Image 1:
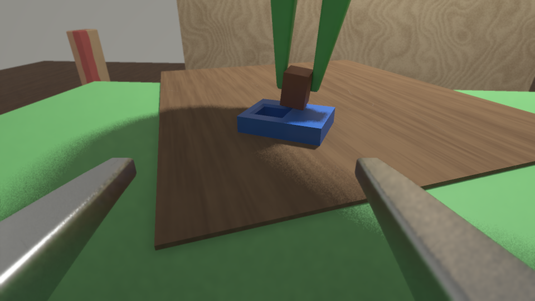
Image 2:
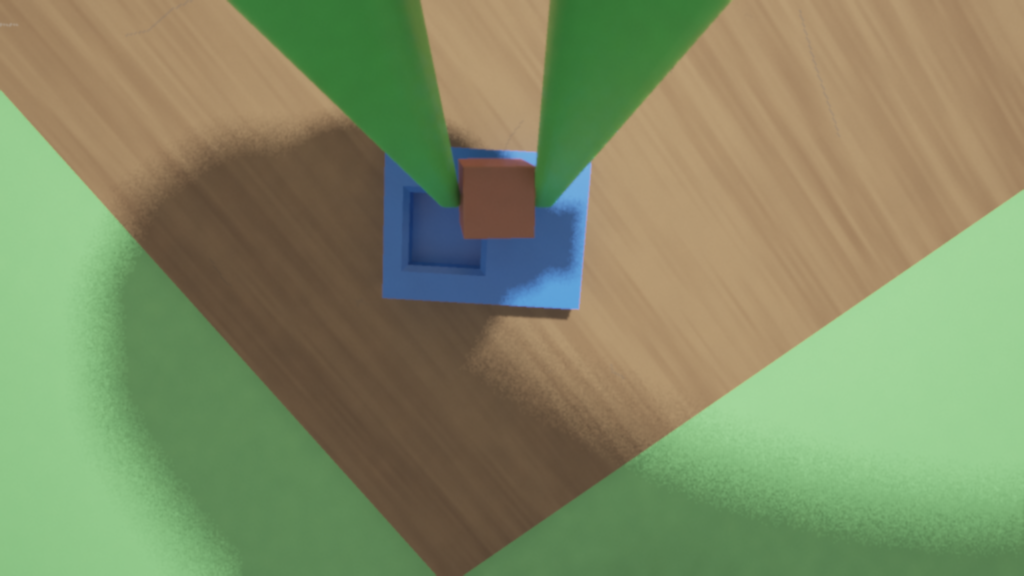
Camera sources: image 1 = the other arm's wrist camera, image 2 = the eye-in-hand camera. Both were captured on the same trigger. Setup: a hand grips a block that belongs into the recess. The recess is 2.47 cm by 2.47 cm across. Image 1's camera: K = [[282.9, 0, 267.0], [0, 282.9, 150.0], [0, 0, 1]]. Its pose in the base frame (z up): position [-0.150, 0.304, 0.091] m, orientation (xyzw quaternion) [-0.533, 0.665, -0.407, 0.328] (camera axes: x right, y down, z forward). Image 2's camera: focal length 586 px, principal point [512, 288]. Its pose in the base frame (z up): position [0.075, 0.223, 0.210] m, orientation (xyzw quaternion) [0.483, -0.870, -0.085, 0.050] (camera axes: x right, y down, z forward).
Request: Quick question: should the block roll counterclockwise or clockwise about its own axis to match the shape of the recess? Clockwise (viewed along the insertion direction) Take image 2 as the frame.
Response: clockwise
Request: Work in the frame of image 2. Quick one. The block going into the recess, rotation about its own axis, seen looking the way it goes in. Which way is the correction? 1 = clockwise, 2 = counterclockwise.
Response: 1
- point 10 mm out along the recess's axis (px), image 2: [441, 234]
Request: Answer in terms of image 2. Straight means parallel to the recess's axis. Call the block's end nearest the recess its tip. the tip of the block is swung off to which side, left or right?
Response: left
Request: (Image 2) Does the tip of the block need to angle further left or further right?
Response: Further right
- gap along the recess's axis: 3.3 mm
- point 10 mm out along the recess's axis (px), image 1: [272, 98]
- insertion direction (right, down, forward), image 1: [0.00, 0.89, 0.45]
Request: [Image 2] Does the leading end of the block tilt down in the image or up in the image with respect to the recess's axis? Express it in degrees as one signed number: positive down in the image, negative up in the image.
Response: -5
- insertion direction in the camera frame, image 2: [0.00, -0.20, 0.98]
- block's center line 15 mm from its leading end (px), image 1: [296, 86]
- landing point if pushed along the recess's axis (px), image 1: [294, 107]
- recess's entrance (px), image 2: [444, 231]
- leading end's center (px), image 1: [294, 103]
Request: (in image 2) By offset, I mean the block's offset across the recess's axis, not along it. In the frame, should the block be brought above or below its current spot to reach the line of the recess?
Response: Below
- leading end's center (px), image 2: [489, 190]
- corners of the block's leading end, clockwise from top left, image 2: [458, 158], [520, 158], [520, 220], [459, 221]
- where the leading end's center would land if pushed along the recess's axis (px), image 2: [490, 189]
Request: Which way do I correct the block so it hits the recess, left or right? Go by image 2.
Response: left
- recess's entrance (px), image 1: [272, 110]
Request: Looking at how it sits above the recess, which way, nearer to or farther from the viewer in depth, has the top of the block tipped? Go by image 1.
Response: Toward the viewer
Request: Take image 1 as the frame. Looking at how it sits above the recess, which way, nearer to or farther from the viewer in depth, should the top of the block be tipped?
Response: Away from the viewer
